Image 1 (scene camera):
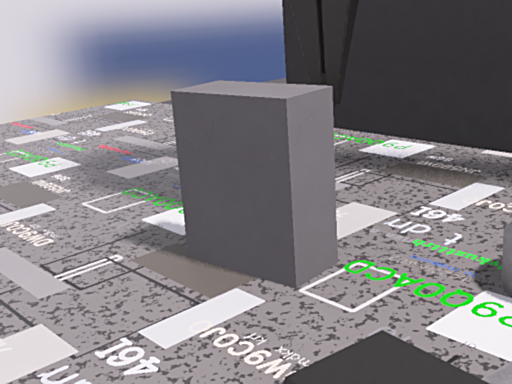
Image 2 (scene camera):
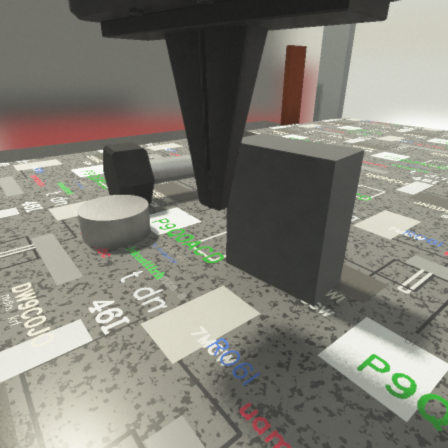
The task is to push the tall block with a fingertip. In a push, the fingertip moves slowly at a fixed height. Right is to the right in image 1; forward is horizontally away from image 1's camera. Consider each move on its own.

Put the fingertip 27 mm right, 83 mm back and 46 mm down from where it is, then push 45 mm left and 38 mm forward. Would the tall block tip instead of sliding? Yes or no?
No

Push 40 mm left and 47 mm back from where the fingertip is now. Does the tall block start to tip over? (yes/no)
yes

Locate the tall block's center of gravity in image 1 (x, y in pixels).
[255, 177]

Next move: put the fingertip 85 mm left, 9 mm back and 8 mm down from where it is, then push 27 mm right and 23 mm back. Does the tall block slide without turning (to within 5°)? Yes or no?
Yes

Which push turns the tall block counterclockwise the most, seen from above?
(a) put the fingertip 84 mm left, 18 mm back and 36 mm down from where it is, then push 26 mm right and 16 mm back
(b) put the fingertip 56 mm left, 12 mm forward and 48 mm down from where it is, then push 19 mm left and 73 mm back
(b)

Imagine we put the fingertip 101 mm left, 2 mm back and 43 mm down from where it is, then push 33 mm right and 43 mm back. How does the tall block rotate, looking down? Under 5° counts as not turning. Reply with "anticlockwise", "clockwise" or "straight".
anticlockwise

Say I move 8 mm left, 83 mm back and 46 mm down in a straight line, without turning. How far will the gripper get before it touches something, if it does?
About 57 mm
